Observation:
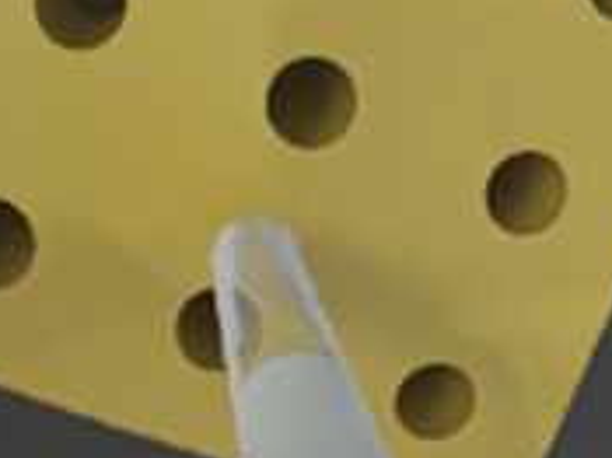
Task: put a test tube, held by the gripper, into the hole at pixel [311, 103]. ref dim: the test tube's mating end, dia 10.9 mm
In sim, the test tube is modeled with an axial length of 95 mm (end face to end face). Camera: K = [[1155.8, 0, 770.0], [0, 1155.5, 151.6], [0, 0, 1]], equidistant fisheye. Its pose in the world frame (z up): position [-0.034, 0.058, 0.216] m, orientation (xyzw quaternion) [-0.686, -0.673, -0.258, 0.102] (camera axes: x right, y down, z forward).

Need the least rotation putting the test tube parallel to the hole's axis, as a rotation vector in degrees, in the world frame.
[0, 1, 0]
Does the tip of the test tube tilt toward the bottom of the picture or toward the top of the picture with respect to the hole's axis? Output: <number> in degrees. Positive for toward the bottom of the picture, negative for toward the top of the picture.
1
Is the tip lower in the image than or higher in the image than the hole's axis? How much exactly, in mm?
16.4 mm lower
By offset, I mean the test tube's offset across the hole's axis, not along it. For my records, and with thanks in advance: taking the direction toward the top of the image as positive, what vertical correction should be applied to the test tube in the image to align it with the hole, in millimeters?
+16.4 mm
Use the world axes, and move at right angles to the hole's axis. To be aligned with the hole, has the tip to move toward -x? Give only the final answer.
Yes
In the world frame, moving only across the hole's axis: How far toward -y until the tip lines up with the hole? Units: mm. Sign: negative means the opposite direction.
-9.2
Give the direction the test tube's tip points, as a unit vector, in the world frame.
[0.02, 0.01, -1.00]
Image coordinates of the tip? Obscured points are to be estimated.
x=255, y=258
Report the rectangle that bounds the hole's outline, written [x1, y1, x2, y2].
[265, 55, 357, 149]
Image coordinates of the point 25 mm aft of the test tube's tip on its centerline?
x=274, y=327
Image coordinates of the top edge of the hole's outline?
x=307, y=56
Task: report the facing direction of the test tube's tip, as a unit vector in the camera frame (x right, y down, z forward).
[-0.48, -0.19, 0.85]
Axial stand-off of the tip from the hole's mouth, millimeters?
Unclear from nearly end-on: about 3 to 19 mm. A look from the side would help.
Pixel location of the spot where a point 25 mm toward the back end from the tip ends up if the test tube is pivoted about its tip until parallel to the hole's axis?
x=276, y=331
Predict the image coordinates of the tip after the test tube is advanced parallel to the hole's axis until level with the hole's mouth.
x=249, y=237
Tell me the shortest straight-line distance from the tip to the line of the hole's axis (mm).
19.1
